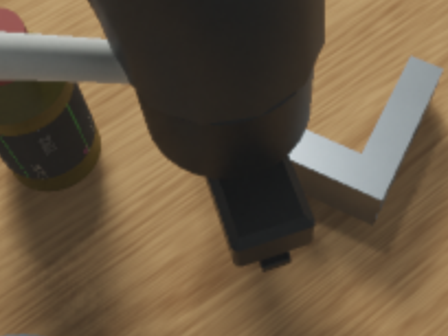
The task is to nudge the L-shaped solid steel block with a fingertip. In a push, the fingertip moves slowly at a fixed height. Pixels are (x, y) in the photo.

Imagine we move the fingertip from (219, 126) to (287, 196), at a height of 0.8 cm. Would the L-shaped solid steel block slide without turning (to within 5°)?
No
